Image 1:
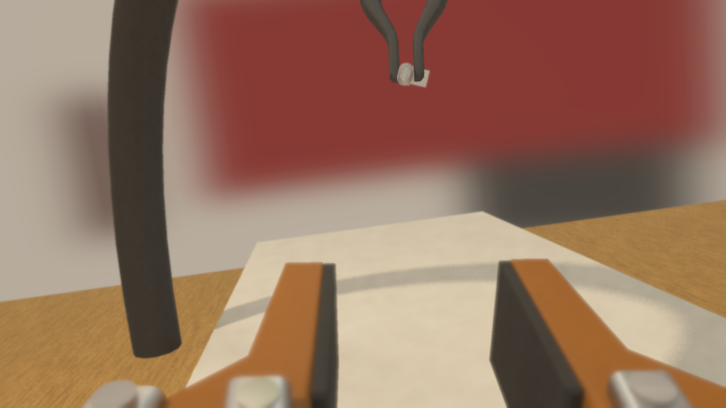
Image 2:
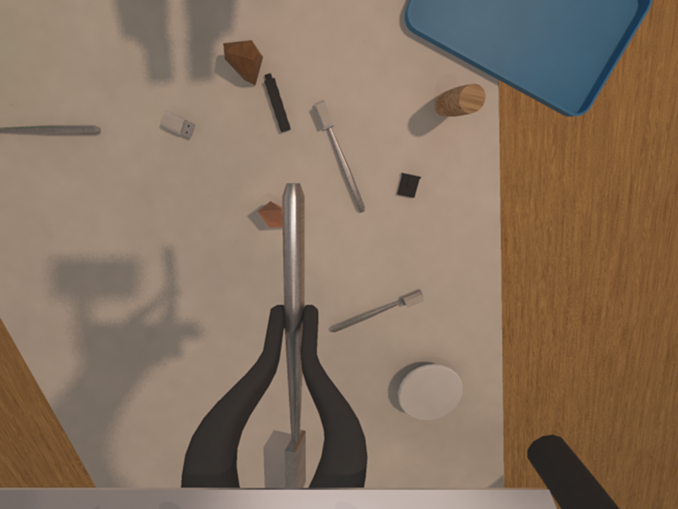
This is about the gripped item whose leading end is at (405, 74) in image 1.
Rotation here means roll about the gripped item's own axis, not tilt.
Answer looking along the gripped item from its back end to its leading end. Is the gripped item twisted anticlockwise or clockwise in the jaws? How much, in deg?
anticlockwise, 15°
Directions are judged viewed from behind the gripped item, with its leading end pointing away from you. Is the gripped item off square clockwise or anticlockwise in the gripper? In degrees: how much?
anticlockwise, 15°
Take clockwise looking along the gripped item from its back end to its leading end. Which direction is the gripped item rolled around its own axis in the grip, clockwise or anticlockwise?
anticlockwise
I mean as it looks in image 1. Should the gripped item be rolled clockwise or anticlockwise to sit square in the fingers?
anticlockwise
